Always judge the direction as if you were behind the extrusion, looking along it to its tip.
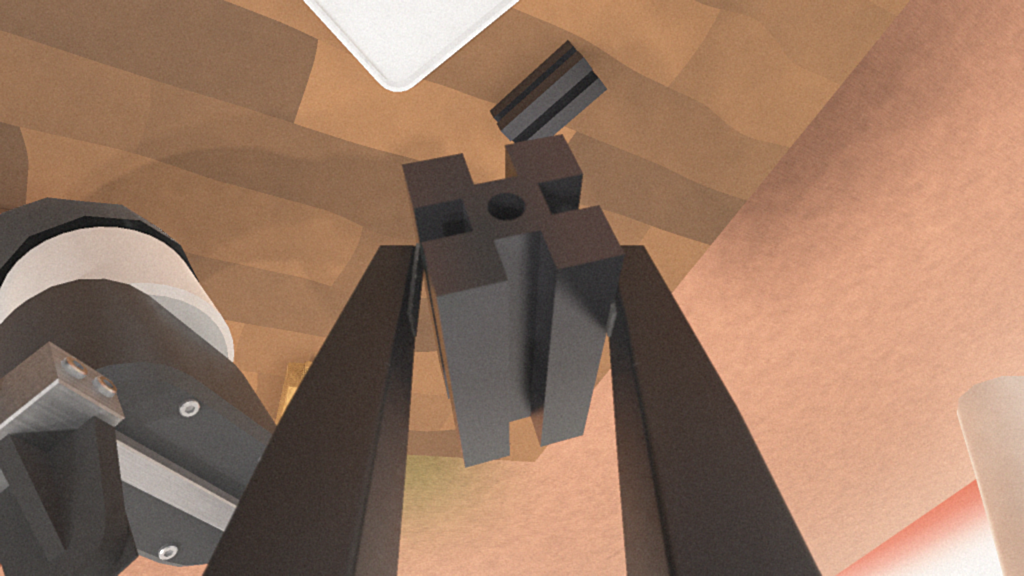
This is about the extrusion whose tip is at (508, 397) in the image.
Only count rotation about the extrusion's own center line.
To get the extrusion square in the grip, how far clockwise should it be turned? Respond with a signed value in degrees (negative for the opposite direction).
+16.0
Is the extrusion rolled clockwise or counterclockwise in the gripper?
counterclockwise
